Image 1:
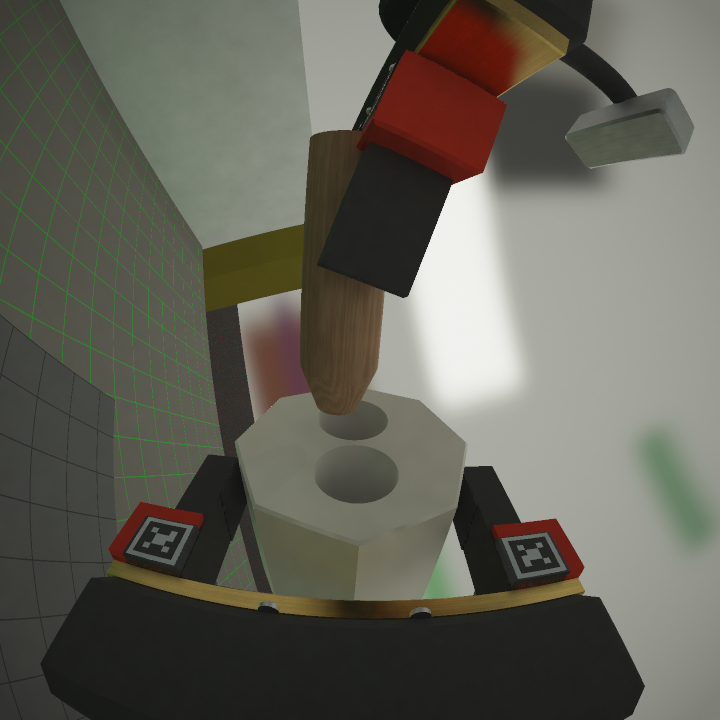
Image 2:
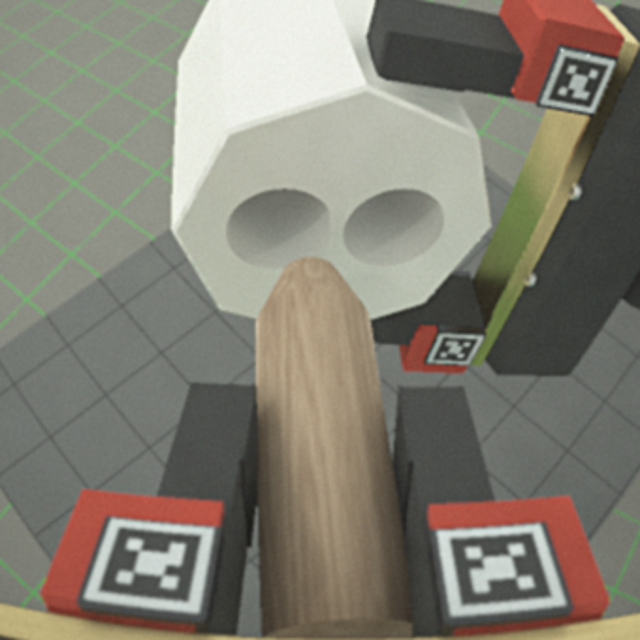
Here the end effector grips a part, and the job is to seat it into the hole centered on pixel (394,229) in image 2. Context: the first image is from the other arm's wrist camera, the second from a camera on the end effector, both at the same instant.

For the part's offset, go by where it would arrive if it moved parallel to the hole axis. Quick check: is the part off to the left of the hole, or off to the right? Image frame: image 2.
It's off to the left.

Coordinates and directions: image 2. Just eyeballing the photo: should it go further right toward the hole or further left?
It should go further right.
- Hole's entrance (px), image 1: (356, 471)

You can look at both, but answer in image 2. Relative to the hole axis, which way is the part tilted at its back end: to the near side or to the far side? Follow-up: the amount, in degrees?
Near side, 3°
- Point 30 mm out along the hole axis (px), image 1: (361, 390)
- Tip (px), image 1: (336, 405)
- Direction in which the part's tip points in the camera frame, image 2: [-0.09, -0.60, 0.80]
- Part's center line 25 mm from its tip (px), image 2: (315, 358)

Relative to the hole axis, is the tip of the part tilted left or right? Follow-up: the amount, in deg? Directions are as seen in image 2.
Right, 4°

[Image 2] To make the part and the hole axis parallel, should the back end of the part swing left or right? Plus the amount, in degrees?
Right, 4°
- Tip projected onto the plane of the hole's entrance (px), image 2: (304, 248)
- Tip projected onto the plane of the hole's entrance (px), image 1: (336, 428)
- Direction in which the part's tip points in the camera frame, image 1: [-0.07, 0.93, 0.35]
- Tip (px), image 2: (309, 277)
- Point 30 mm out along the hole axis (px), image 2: (424, 318)
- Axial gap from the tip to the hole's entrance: 10.2 mm
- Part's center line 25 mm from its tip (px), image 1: (340, 336)

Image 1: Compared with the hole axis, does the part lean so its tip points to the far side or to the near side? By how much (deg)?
Near side, 5°

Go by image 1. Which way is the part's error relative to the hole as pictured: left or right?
Left

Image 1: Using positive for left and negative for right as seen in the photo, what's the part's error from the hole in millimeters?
+7.2 mm
